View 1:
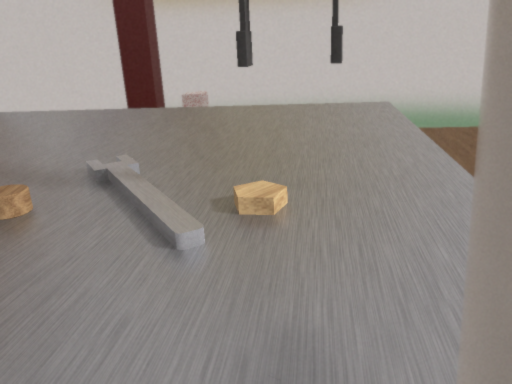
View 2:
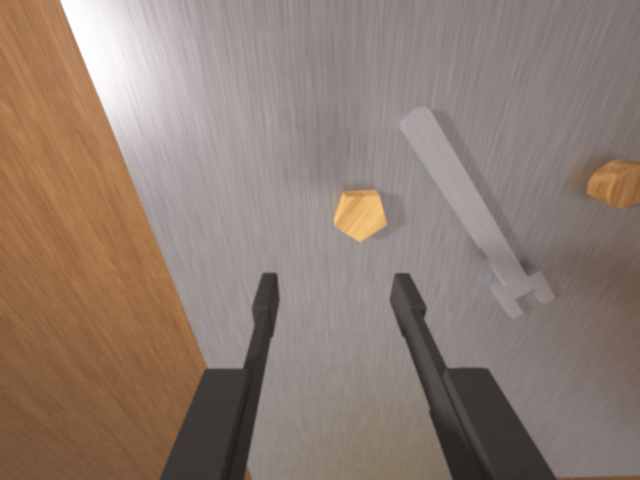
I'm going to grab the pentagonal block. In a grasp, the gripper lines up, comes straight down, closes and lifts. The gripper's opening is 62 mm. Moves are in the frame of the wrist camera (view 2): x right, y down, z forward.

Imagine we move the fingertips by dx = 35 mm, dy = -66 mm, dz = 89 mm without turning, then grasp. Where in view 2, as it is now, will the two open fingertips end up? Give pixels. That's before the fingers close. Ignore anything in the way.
(334, 195) and (403, 195)

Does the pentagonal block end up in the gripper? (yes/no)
yes

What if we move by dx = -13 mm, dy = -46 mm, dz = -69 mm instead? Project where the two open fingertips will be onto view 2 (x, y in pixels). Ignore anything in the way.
(193, 169) and (411, 170)

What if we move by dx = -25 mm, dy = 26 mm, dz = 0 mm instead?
(232, 335) and (345, 335)
